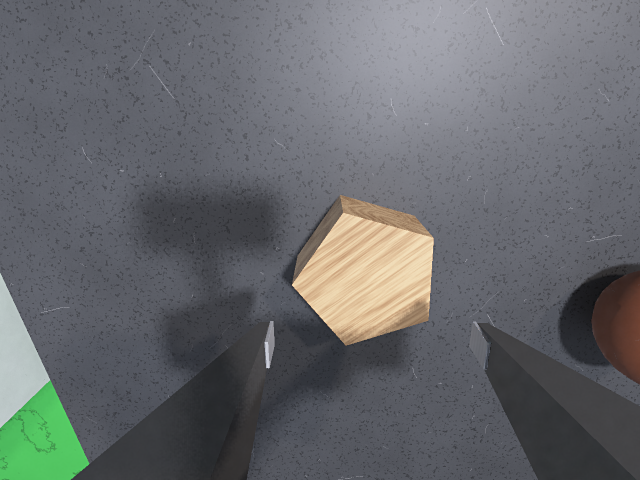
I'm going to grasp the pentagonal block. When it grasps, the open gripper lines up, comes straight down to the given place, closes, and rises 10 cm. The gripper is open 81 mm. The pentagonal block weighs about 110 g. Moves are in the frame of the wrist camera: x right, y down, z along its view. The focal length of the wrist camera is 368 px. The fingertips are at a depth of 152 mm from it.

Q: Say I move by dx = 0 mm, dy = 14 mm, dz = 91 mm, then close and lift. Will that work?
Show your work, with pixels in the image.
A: Open fingertips: (290, 319) and (413, 319)
Their height above the table: 11 mm
Way in: clear.
The fingers overlap it by 33 mm from their tips.
They meet a corner or a slope.
That's too steep for friction to hold.
Answer: No.

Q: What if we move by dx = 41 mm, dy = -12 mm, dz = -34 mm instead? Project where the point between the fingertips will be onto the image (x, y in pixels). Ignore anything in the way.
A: (514, 322)

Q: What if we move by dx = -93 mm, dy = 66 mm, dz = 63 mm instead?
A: (197, 418)

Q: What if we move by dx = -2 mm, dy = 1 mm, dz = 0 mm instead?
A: (367, 336)

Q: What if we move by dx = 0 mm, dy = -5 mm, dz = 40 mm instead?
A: (361, 303)

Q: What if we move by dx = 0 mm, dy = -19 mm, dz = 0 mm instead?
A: (371, 287)

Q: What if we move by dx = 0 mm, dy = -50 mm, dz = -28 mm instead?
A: (383, 205)

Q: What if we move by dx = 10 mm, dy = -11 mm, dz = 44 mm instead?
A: (379, 290)
